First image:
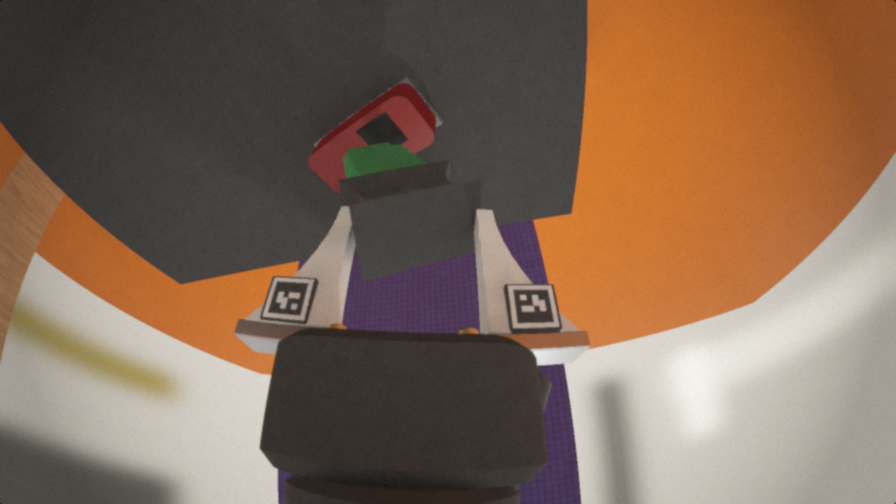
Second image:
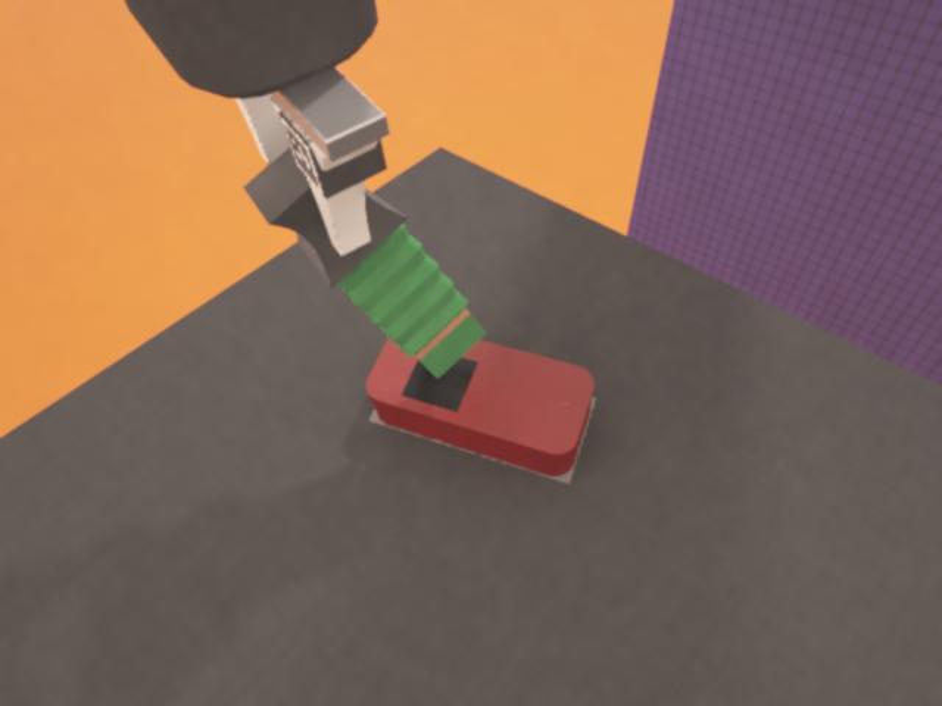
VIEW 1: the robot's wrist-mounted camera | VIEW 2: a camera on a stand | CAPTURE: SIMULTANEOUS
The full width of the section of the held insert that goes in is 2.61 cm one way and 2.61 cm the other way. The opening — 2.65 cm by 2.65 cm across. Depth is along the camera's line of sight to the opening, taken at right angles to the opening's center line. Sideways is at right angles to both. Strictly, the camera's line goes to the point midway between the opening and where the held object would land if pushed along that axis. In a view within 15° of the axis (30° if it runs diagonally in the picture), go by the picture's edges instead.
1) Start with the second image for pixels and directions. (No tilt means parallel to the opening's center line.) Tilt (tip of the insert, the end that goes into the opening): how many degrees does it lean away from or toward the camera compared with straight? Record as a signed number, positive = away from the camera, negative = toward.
-18°

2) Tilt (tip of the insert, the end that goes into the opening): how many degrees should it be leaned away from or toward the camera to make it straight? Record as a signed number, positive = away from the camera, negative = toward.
18°

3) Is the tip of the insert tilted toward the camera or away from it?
toward

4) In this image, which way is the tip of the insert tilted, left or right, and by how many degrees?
Right, 25 degrees

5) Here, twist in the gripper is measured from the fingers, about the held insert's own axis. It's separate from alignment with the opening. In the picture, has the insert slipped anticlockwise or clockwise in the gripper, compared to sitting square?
anticlockwise

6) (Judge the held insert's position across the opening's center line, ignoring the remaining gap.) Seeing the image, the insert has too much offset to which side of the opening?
The right

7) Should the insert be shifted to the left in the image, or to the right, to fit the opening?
It should be shifted to the left.

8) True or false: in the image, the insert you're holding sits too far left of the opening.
False

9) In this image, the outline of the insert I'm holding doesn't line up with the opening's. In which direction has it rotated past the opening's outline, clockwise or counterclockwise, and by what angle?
Clockwise, 35°.

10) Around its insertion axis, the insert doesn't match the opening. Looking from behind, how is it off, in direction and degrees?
Clockwise by 35°

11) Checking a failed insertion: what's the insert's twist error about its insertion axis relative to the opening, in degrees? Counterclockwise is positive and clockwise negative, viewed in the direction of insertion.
-35°
